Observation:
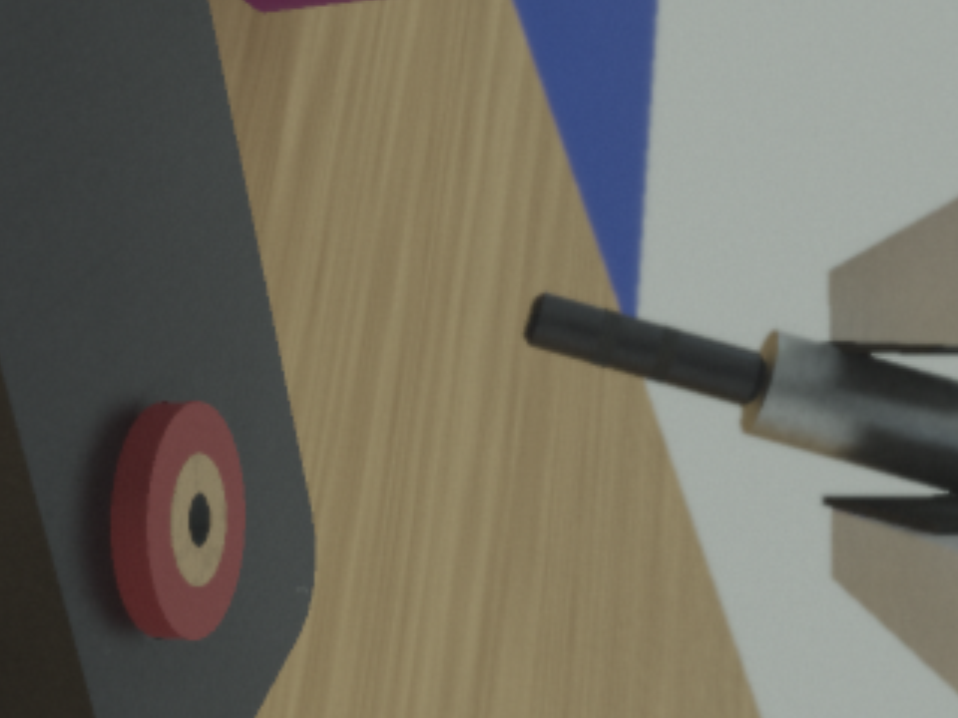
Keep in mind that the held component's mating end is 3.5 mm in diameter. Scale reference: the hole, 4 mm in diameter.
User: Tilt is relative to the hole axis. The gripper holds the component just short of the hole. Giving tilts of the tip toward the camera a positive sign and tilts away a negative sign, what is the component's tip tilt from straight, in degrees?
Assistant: +18°
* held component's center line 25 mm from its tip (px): (948, 434)
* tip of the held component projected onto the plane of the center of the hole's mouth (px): (135, 328)
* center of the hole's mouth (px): (199, 519)
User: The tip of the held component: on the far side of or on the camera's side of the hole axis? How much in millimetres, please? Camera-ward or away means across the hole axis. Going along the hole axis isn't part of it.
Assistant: camera's side, 11 mm
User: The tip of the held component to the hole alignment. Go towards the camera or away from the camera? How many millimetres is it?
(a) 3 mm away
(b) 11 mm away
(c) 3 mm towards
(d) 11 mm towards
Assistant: b
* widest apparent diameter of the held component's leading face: 40 px
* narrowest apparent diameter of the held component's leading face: 3 px
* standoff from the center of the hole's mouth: 27 mm
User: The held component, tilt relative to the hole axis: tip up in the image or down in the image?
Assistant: up
